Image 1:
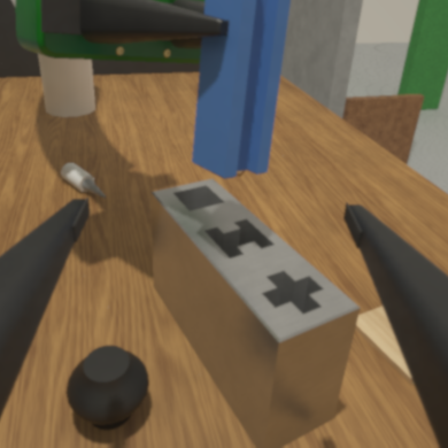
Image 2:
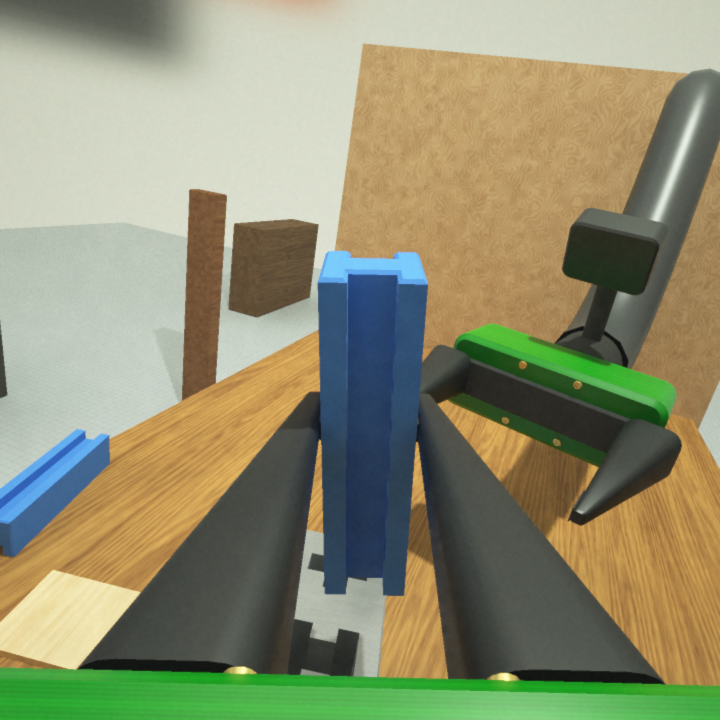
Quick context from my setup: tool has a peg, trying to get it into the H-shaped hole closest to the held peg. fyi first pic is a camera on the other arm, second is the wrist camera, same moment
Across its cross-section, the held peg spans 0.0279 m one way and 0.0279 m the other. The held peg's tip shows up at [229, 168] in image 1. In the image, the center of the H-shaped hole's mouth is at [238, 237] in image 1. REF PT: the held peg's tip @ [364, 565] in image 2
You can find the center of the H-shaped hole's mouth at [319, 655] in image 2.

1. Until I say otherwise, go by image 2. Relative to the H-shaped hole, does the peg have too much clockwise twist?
No.
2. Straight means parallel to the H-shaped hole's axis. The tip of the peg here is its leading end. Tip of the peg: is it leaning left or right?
Right.
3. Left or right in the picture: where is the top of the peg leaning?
Left
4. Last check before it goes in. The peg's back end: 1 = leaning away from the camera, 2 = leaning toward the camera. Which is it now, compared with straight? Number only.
2
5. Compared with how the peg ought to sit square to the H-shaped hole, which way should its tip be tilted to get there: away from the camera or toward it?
Toward it
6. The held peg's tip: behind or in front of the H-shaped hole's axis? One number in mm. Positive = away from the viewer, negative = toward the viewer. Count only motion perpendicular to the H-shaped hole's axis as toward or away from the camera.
2.1
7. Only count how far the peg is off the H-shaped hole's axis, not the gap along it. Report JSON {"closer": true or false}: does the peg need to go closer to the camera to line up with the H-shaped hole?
{"closer": true}
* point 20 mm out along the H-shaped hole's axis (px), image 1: [241, 207]
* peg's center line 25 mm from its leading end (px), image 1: [234, 120]
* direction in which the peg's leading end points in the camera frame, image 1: [-0.09, 0.95, 0.30]
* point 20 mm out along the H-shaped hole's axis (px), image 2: [325, 618]
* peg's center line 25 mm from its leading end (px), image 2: [365, 514]
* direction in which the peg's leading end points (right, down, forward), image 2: [-0.01, 0.89, 0.45]
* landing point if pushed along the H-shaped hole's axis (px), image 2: [346, 656]
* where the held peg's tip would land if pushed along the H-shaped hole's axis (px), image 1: [224, 244]
